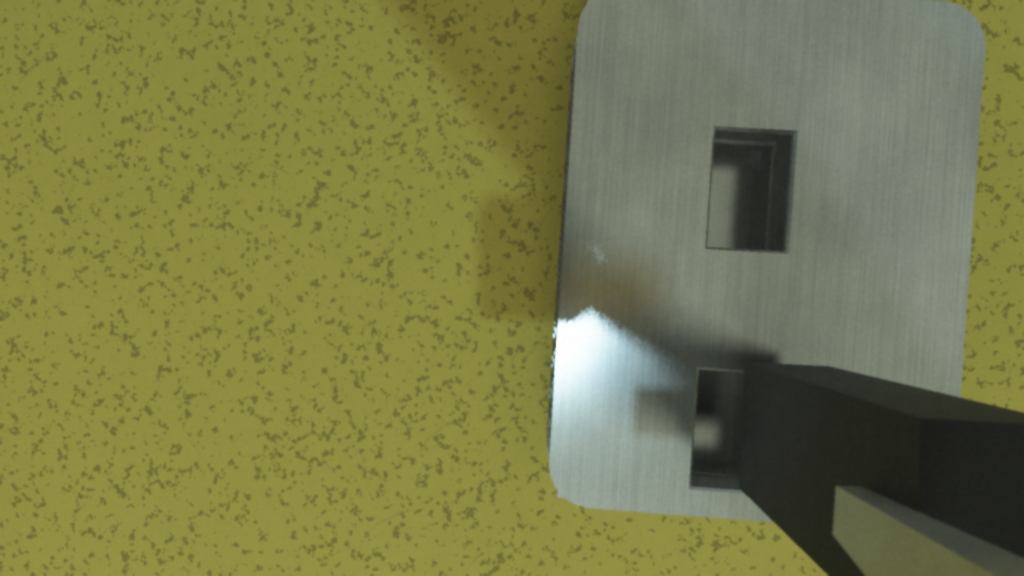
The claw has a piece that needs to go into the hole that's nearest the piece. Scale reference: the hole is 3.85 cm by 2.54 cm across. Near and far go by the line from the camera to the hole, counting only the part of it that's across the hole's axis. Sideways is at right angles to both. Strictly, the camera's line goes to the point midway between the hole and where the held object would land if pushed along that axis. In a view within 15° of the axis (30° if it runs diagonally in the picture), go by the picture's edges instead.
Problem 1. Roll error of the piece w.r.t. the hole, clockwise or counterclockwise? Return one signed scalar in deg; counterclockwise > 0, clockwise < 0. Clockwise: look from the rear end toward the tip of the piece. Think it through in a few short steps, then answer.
Across its tip, its midline runs from (781, 490) to (786, 363)
Matched to the hole, that would run from (779, 490) to (787, 364)
So it's rolled about 1° counterclockwise
Final answer: +1
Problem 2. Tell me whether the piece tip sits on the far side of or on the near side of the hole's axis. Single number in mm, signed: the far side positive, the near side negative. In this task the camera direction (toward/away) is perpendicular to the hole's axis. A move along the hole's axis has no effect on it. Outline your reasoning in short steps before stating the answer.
Tip at (783, 427), hole at (734, 431)
Gap along the axis ≈ 19.5 mm
Pushed straight in, it lands at (761, 415)
Its miss has a component of 14.1 px to the far side
Scale that way ≈ 3.1 px/mm
Offset = 14.1 / 3.1 = 4.5 mm
Final answer: +4.5
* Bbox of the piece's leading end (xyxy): [738, 361, 828, 493]
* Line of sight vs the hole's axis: 20 deg
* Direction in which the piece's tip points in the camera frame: [0.06, 0.01, 1.00]
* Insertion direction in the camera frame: [0.03, -0.01, 1.00]
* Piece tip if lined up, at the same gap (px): (754, 445)
